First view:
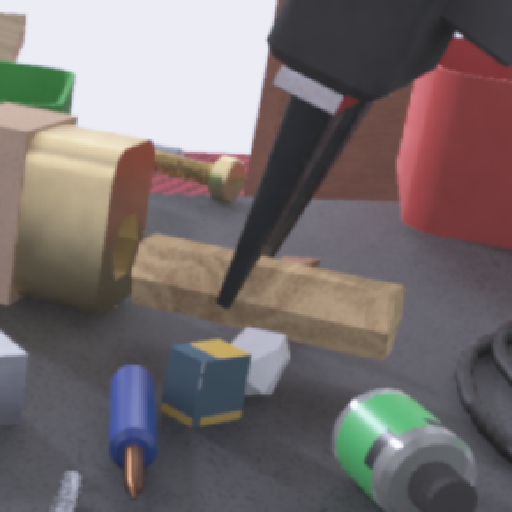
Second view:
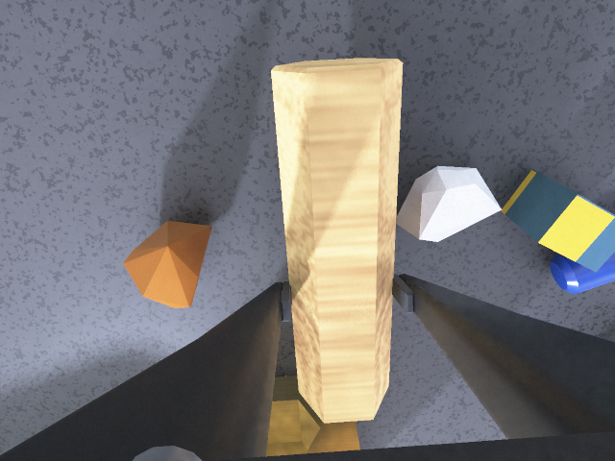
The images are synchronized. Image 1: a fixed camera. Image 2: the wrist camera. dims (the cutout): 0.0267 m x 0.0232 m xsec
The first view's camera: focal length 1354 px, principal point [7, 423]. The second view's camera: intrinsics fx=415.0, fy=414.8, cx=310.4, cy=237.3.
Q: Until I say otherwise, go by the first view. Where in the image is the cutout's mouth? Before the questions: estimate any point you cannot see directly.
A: [125, 246]
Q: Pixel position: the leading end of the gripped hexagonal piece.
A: [142, 267]
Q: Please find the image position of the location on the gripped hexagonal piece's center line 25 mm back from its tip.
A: [209, 282]
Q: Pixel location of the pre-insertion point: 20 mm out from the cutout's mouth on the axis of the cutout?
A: [176, 257]
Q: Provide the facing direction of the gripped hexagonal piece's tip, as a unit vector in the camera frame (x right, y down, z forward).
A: [-0.90, -0.25, 0.35]
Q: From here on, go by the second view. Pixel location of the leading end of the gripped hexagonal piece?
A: [343, 390]
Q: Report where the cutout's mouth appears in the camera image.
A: [277, 430]
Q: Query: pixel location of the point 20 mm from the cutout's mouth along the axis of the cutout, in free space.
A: [271, 382]
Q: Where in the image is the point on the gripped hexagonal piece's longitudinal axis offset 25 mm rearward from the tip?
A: [342, 322]
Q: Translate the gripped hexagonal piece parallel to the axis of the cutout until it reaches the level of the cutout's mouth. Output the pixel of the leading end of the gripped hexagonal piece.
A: [344, 424]
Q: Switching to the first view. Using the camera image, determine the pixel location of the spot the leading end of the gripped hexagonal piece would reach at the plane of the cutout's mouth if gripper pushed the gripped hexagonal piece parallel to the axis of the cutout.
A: [104, 259]
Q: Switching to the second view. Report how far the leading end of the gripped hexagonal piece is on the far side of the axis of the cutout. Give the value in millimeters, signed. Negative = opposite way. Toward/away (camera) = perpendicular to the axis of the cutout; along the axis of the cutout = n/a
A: 0.1
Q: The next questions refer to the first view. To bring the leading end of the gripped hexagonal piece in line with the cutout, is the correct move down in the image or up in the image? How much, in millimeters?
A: 6.1 mm up
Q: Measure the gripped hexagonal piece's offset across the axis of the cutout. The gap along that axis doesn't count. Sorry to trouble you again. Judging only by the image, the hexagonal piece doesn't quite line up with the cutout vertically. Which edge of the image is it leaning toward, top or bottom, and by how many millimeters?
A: Bottom, 6.1 mm
